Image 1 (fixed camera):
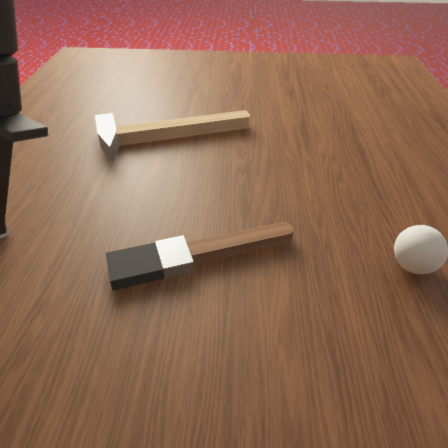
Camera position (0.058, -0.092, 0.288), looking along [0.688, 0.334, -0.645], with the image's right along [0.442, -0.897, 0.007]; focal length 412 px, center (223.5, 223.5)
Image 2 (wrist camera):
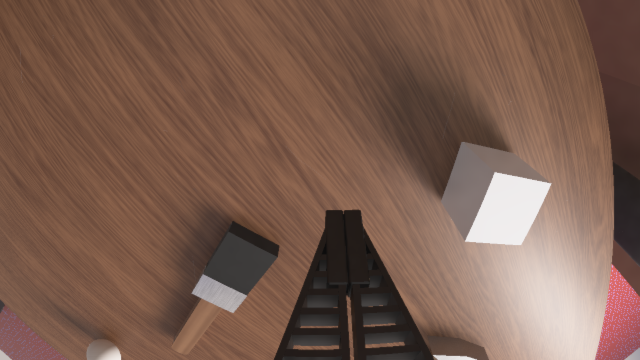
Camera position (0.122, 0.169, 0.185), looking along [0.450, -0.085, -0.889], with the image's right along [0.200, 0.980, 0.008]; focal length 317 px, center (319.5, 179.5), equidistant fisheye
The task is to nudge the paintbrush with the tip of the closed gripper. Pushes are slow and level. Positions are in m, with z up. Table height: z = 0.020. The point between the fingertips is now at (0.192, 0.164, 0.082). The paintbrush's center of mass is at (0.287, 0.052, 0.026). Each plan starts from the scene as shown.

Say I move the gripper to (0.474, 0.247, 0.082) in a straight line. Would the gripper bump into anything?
No

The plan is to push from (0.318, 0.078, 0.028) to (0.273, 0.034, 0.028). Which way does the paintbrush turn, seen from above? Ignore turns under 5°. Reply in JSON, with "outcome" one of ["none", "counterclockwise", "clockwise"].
{"outcome": "clockwise"}

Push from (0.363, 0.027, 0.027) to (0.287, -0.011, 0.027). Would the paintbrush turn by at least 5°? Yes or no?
Yes

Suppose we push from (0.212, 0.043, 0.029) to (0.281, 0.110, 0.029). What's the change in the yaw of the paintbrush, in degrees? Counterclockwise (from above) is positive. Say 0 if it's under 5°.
-35

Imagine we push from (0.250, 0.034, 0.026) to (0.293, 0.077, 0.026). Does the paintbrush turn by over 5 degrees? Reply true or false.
true

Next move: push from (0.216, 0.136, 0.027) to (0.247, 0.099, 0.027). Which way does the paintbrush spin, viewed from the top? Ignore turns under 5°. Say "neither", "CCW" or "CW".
neither

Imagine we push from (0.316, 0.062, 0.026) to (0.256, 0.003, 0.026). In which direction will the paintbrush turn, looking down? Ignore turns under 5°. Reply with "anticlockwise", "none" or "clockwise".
clockwise
